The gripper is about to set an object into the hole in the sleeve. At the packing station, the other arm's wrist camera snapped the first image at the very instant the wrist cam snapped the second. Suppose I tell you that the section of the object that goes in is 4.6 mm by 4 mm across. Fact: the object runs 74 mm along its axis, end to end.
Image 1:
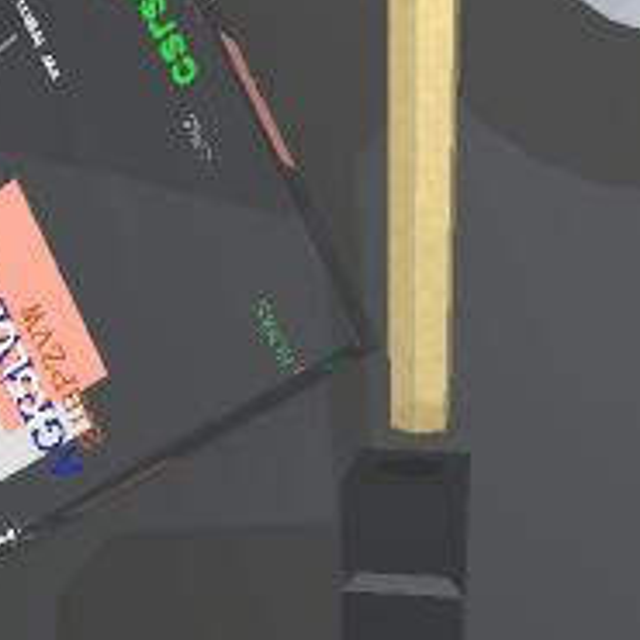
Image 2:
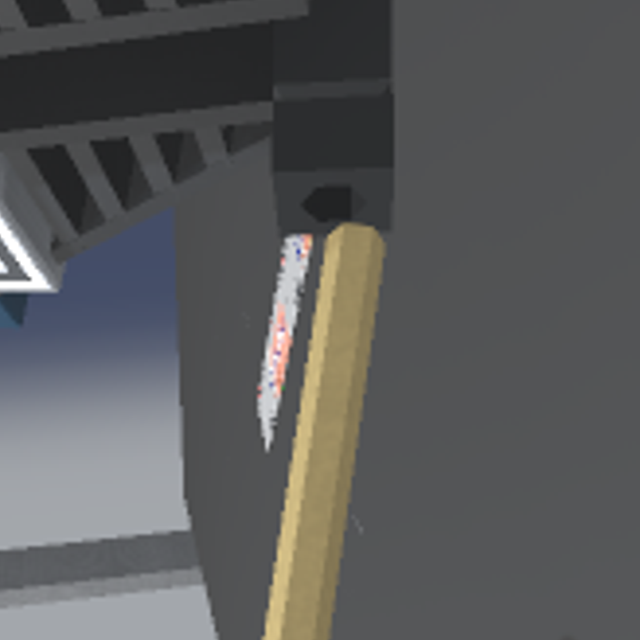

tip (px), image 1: (420, 425)
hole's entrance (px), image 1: (409, 466)
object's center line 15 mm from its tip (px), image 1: (422, 216)
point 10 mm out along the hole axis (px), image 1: (411, 328)
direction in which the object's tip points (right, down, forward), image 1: [0.00, 0.91, 0.42]
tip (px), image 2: (356, 236)
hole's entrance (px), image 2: (334, 203)
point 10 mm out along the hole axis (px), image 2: (334, 317)
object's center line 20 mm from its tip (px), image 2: (321, 472)
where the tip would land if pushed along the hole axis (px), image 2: (356, 207)
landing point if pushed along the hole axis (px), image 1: (419, 460)
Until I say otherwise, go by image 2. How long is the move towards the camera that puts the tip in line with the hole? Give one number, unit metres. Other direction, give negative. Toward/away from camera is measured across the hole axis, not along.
0.0006
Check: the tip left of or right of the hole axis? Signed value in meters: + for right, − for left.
0.0018
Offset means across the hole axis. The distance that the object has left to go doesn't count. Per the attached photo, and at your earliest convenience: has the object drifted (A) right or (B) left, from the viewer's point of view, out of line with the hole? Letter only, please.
A
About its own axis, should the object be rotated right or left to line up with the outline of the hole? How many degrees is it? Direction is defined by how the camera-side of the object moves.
5.4 degrees left
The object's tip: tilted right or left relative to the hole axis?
right
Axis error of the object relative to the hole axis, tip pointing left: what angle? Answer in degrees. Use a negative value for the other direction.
-8.1
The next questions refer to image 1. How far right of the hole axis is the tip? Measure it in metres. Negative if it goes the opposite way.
0.0007
